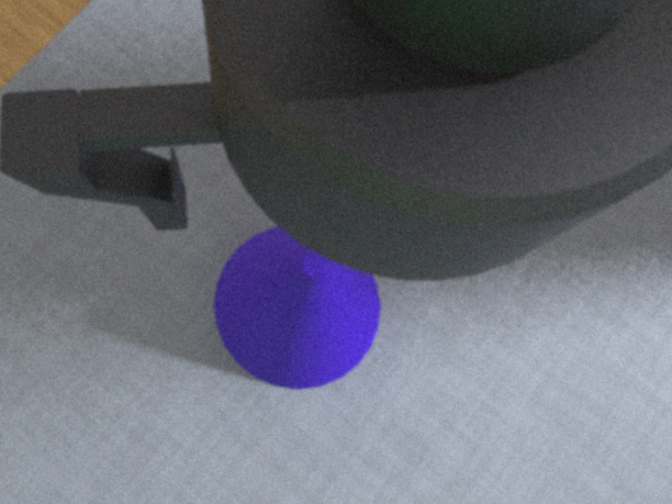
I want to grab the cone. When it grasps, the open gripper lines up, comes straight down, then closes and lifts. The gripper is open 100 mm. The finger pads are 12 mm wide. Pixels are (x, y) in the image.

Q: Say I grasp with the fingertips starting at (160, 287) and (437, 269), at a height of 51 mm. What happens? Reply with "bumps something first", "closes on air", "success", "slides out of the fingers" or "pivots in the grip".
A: success
